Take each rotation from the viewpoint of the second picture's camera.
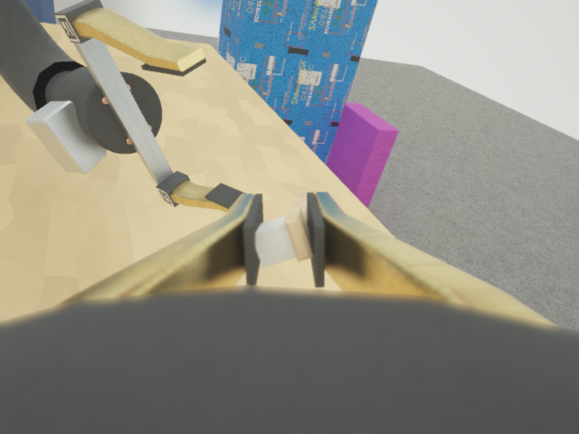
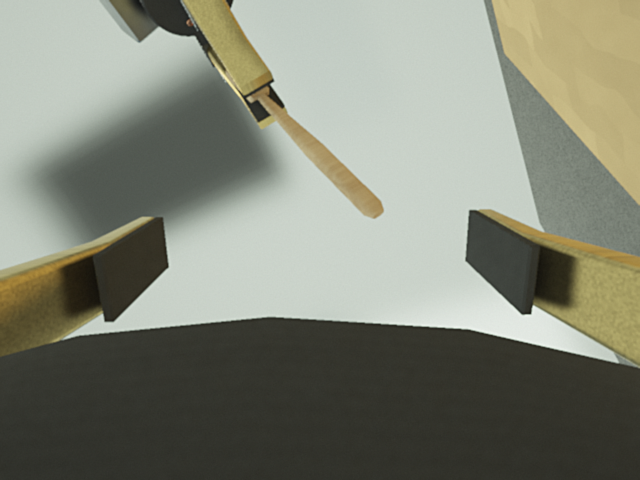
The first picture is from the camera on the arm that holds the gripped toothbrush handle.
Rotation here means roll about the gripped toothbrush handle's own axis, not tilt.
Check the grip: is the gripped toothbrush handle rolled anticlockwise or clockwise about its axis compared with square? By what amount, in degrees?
clockwise, 17.6 deg
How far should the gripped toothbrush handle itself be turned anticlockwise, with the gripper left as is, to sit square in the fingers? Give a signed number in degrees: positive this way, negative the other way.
17.6
